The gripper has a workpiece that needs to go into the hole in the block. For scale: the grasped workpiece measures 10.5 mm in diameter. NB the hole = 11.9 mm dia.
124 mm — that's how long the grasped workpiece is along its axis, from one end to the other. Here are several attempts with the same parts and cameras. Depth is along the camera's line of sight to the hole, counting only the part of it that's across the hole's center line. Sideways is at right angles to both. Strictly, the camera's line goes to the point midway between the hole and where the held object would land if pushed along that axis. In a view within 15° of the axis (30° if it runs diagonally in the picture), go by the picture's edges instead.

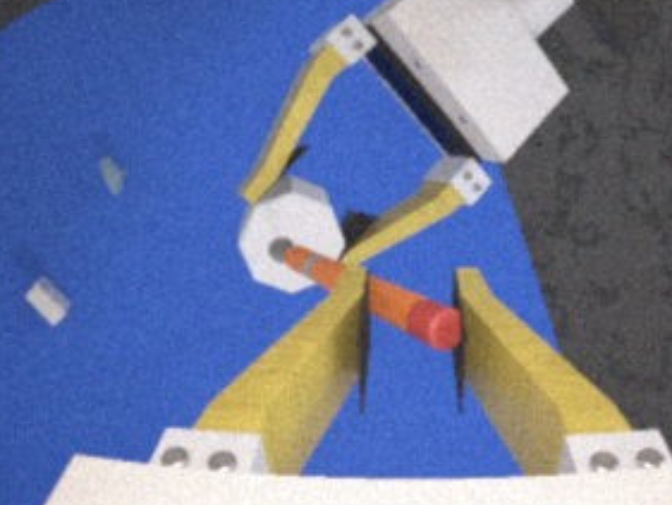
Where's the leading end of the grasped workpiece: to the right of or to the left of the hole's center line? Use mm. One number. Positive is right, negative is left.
0
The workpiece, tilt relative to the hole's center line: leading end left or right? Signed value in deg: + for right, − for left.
-17.3
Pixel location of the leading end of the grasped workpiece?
(281, 250)
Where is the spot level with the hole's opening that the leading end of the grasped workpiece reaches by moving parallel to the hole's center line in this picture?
(281, 248)

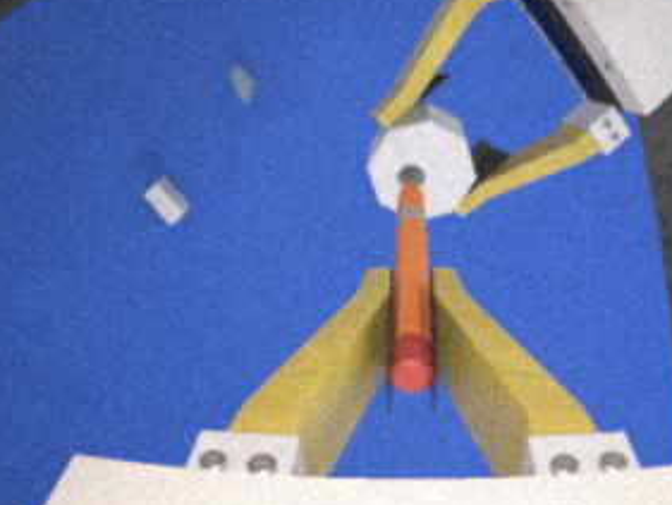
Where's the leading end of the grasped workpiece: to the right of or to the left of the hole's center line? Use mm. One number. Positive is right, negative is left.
0
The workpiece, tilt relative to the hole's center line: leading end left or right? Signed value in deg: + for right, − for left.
0.0
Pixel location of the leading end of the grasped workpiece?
(411, 177)
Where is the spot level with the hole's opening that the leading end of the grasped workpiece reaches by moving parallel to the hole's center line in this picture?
(411, 177)

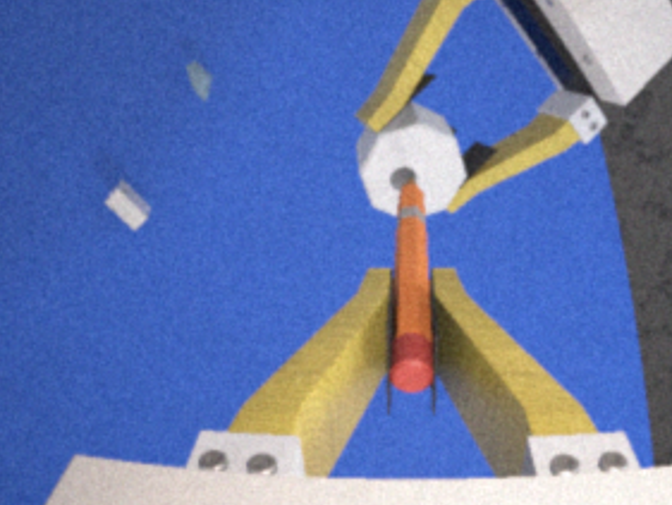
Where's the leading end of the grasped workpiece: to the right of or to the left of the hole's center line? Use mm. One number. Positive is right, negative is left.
3
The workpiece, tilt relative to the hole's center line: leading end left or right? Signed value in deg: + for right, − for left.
6.5
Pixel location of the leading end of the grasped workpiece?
(411, 177)
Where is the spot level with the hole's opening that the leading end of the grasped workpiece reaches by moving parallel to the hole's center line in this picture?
(410, 175)

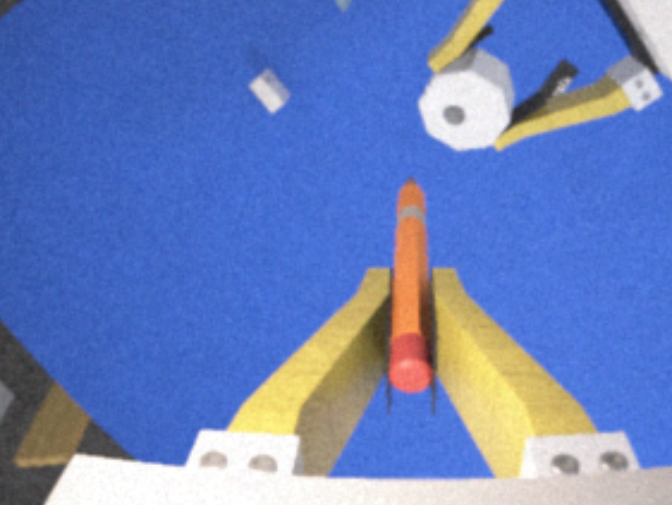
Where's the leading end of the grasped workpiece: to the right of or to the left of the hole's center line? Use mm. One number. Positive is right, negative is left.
-8
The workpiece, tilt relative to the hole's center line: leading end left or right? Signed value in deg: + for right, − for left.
-8.6
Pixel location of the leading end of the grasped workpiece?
(411, 177)
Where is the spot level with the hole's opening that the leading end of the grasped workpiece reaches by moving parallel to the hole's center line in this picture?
(437, 114)

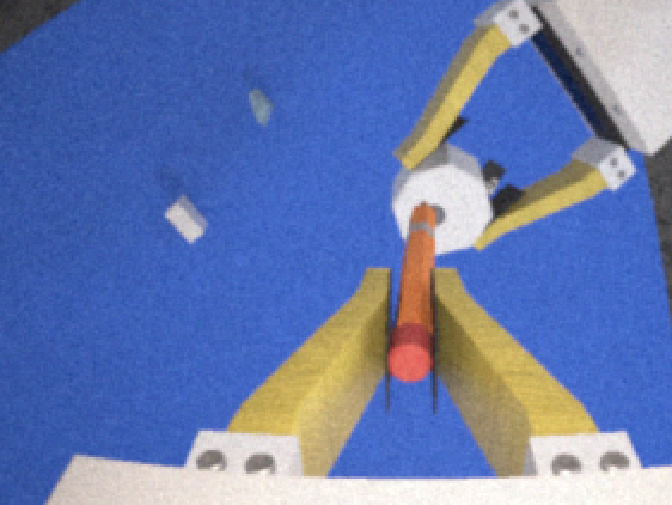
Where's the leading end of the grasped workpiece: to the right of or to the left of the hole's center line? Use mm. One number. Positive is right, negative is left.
-3
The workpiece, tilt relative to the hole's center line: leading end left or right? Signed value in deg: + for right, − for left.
2.3
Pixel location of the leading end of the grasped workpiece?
(424, 201)
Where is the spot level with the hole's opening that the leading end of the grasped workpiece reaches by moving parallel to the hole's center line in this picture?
(423, 192)

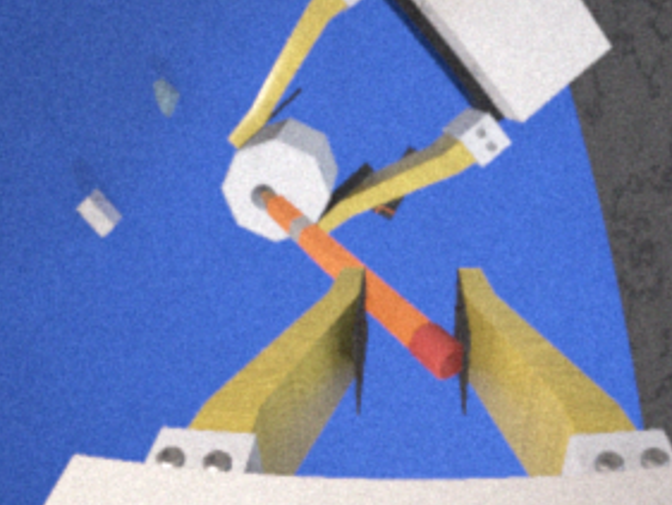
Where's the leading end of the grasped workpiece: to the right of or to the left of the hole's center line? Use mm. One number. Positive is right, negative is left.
-2
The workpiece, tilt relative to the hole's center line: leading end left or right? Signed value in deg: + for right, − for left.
-29.1
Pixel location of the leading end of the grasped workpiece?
(260, 191)
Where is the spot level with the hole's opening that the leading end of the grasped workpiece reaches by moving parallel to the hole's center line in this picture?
(263, 186)

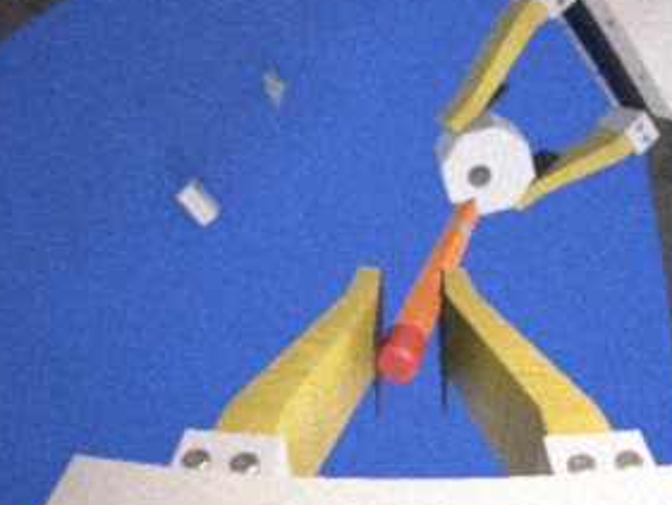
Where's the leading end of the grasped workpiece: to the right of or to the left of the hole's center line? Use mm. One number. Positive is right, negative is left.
-6
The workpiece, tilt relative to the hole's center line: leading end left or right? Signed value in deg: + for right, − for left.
13.9
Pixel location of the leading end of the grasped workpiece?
(473, 198)
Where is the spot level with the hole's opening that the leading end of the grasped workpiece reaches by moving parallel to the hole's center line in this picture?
(463, 173)

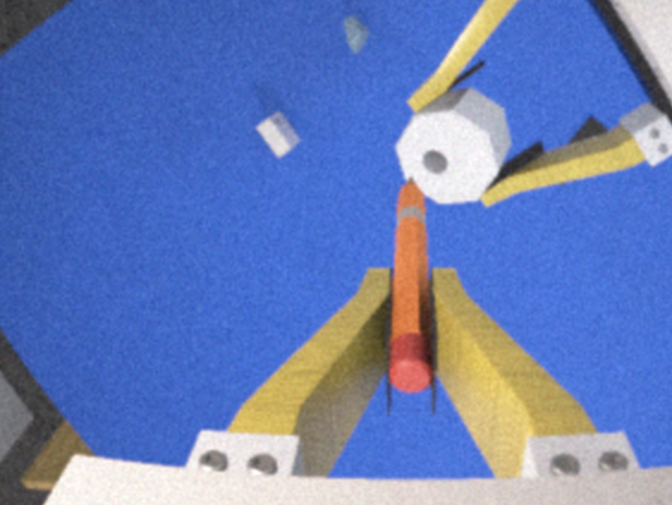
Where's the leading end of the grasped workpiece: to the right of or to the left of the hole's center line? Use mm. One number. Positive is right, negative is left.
-4
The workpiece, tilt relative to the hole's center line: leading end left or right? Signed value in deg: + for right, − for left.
-13.1
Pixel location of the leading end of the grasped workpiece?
(411, 177)
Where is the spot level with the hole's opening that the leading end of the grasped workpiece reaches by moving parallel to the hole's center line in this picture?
(419, 166)
